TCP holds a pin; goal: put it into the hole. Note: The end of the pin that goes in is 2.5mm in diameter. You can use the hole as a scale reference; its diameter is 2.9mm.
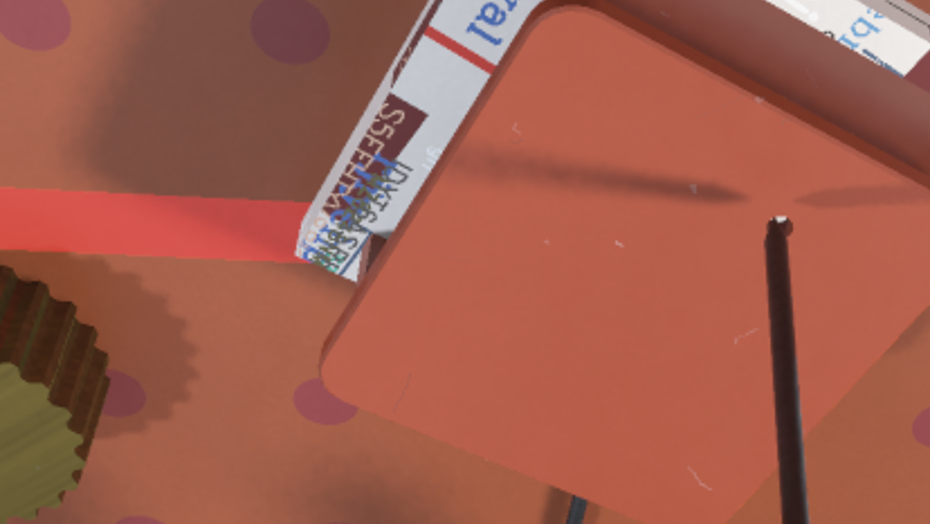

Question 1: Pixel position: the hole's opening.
[779, 227]
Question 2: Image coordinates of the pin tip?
[774, 218]
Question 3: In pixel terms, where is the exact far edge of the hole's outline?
[780, 238]
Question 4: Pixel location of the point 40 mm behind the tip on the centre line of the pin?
[795, 516]
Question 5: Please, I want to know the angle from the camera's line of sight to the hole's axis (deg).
38°
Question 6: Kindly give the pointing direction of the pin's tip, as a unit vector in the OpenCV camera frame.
[-0.01, -0.76, 0.65]
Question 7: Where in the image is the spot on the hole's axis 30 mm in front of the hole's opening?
[801, 423]
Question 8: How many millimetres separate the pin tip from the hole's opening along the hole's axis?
3 mm
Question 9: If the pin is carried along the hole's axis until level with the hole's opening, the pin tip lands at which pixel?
[772, 203]
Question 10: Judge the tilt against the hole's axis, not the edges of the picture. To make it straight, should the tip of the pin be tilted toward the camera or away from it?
The tip should be tilted 4° away from the camera.
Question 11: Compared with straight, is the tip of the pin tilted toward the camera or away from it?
The tip is tilted 4° toward the camera.
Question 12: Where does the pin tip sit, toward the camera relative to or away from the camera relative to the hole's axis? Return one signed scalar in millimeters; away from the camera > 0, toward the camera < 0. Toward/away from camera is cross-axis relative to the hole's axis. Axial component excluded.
-3
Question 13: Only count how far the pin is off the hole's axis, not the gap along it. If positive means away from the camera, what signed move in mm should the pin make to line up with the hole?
+3 mm
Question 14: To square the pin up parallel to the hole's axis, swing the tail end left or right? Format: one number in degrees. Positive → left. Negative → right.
-1
